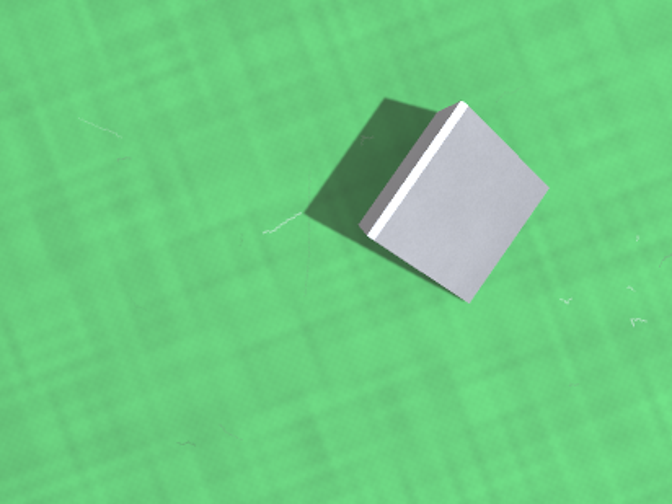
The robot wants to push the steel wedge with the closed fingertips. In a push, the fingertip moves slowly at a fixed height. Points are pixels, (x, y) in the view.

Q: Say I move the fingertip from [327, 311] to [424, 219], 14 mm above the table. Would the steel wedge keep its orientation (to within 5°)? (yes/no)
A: yes
